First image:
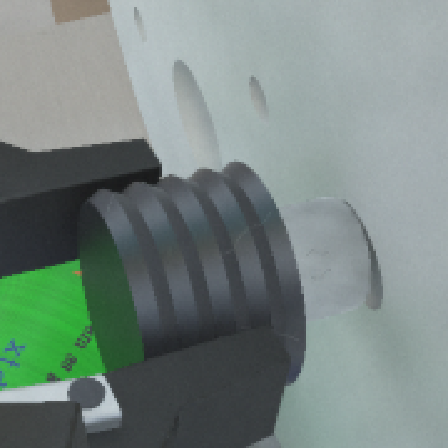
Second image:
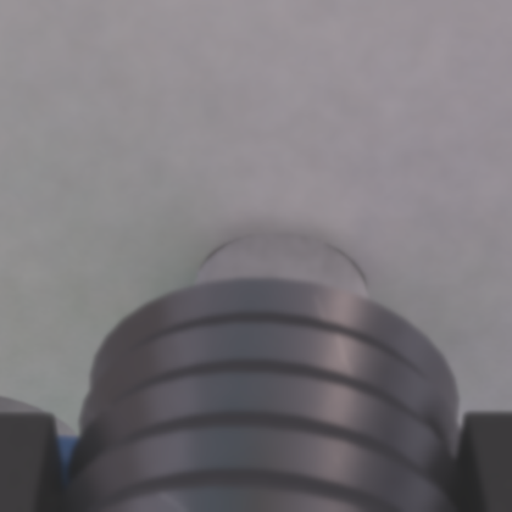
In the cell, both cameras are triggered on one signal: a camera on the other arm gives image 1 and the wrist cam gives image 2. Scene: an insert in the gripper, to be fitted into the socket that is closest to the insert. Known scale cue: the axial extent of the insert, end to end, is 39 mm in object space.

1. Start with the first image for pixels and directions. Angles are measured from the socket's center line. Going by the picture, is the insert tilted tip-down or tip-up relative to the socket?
tip-down

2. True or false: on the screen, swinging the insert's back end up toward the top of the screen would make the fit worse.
True

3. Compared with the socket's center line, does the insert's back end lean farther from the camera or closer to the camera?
Closer

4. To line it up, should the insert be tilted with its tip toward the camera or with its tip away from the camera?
Tilt it 6.5° with its tip toward the camera.

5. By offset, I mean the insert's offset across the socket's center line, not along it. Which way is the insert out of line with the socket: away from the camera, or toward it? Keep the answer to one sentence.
It is out of line toward the camera.

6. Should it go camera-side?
No.

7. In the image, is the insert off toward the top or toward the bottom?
Top

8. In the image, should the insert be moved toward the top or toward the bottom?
Bottom
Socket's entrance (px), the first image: (356, 254)
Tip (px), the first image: (345, 251)
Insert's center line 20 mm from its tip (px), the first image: (228, 281)
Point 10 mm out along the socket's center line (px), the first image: (299, 274)
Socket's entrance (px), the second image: (281, 287)
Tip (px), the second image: (281, 292)
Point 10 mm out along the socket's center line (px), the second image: (275, 365)
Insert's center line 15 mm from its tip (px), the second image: (272, 405)
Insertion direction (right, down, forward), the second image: [0.09, -0.77, 0.63]
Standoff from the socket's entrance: 2.1 mm
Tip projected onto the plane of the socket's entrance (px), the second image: (282, 277)
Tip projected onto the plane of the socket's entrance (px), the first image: (357, 247)
